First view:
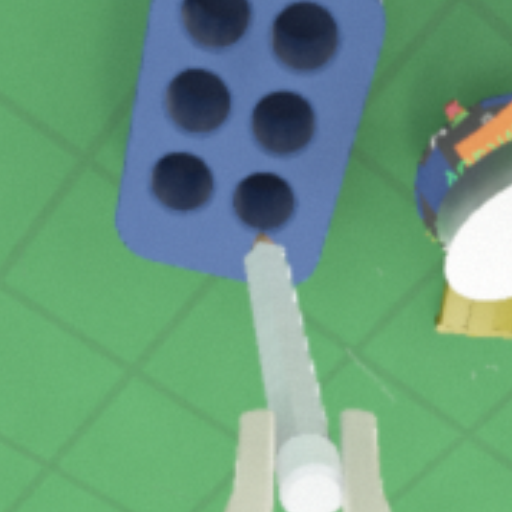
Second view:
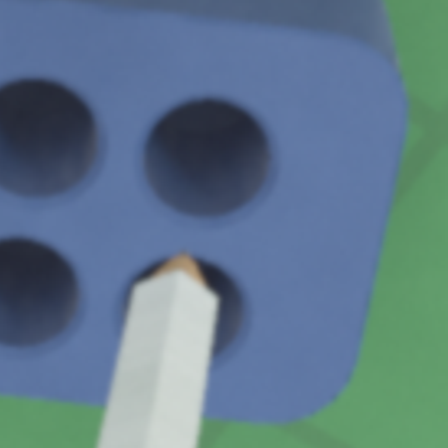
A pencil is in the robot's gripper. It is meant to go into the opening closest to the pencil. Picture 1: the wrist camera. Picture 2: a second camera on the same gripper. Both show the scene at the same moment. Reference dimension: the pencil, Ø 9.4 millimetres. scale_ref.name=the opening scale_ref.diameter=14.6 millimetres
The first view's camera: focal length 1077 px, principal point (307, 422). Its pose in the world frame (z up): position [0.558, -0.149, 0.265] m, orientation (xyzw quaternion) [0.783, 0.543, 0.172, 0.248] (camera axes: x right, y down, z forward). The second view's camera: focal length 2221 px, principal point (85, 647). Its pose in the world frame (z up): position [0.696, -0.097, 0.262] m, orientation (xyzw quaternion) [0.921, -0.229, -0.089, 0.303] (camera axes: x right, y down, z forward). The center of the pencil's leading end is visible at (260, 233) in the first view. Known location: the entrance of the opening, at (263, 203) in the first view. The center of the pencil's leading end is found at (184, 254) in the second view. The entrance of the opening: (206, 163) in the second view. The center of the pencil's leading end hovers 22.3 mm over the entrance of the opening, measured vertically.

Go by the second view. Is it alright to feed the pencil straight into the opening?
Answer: Not yet. Swing the pencil's rear end 4 degrees right and 6 degrees to the far side, pivoting on its leading end. Move the pencil 3 mm right. Then guide it straight in.
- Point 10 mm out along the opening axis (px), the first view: (262, 221)
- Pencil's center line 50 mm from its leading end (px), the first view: (281, 336)
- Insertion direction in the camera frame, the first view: [0.00, -0.58, 0.82]
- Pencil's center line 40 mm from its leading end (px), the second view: (154, 414)
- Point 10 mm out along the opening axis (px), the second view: (208, 201)
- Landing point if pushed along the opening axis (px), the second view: (182, 164)
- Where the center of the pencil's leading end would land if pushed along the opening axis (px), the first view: (263, 192)
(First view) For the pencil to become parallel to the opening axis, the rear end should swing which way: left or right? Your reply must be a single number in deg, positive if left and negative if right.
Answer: 6
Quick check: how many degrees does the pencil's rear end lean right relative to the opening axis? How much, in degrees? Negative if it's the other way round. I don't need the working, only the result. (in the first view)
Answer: 6
